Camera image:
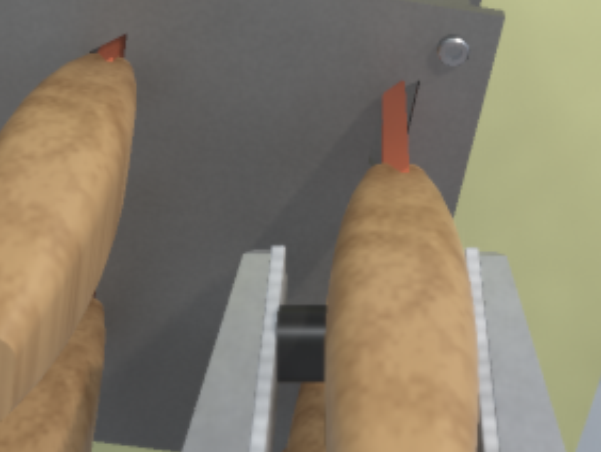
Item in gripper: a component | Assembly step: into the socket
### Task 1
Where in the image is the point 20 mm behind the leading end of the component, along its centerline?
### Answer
[395, 226]
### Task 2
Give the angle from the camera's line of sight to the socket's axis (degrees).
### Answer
36
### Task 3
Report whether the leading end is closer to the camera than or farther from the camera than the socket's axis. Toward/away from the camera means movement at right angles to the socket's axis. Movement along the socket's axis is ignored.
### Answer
Closer
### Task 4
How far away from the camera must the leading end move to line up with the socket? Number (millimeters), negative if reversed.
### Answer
2.4
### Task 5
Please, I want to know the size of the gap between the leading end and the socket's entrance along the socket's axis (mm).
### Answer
0.1
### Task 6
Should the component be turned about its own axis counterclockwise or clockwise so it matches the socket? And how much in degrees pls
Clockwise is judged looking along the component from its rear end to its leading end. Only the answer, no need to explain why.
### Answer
9° clockwise
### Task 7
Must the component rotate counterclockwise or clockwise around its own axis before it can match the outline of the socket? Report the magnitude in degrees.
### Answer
9° clockwise
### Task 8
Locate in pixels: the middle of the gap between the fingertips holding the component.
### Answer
[374, 271]
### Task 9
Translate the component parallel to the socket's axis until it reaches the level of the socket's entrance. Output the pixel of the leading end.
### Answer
[392, 117]
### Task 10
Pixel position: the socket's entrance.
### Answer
[391, 132]
